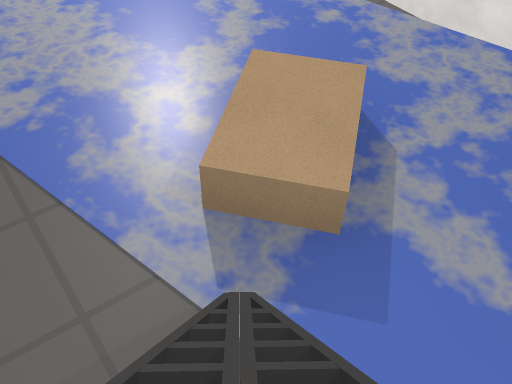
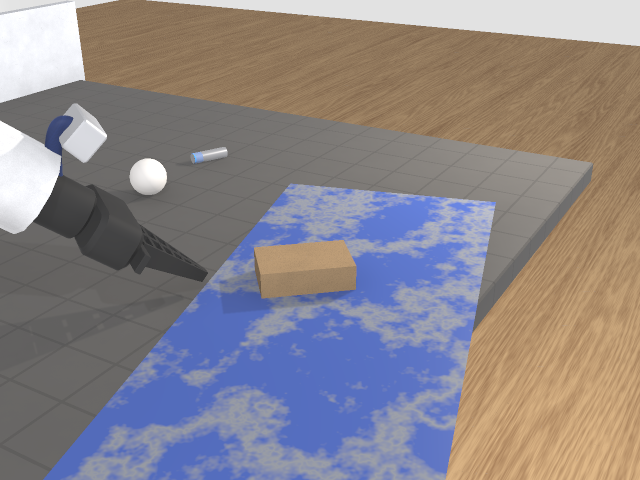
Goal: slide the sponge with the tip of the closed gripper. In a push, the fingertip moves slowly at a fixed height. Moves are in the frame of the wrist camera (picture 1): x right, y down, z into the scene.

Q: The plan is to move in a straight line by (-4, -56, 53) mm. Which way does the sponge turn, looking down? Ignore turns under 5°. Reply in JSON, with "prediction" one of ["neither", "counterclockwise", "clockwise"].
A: {"prediction": "clockwise"}

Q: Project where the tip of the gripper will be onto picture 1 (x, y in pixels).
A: (234, 150)

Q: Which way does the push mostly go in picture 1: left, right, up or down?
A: up

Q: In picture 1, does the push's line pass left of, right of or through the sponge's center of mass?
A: Left of it

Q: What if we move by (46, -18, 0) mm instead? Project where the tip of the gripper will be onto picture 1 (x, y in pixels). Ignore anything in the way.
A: (378, 253)

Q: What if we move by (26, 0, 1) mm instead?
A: (317, 307)
